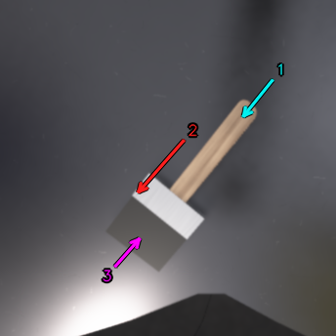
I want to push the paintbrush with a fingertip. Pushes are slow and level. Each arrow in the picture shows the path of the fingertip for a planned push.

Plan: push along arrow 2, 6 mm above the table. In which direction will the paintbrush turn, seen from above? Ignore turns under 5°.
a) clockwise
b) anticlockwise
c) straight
b
